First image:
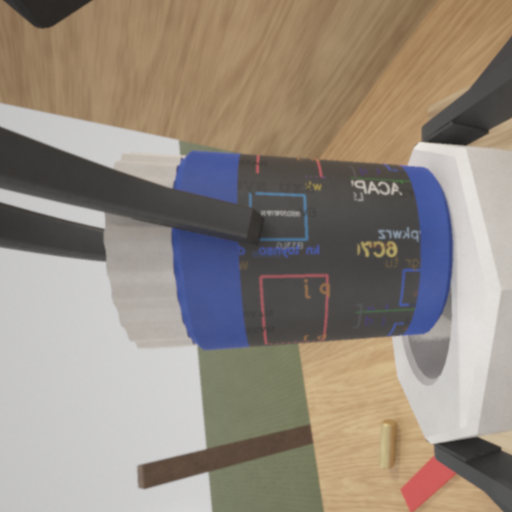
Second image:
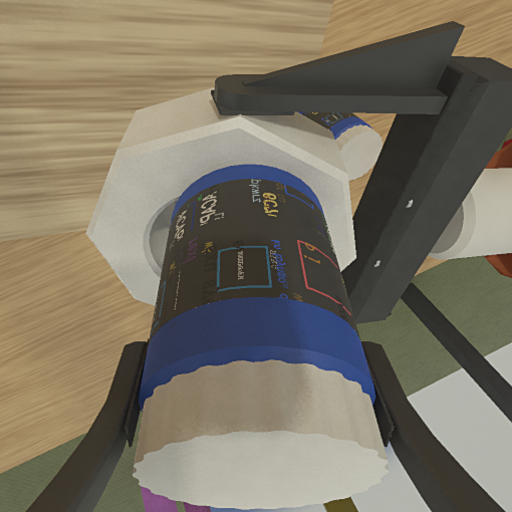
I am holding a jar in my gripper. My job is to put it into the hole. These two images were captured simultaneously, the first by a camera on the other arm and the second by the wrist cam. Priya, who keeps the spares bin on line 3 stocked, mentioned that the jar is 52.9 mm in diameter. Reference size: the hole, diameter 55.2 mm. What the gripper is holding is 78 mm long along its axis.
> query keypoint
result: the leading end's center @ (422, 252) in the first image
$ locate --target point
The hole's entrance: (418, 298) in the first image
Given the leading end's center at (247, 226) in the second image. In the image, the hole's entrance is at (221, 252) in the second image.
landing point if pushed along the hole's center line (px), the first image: (424, 252)

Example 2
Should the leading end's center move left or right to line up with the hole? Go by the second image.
left

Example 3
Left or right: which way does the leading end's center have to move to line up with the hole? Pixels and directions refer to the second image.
left
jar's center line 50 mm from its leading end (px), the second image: (253, 353)
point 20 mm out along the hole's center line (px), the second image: (218, 294)

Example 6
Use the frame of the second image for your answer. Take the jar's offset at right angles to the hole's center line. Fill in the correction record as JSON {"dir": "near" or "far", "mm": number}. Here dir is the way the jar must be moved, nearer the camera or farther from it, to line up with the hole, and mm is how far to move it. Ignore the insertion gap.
{"dir": "far", "mm": 14}
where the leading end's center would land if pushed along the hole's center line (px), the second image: (246, 224)
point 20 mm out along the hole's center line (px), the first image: (361, 300)

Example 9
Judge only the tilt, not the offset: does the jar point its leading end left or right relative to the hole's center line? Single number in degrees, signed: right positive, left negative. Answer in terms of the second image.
-1

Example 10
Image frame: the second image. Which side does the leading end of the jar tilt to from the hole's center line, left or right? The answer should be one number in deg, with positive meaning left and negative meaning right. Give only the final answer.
1
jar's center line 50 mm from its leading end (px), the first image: (257, 252)
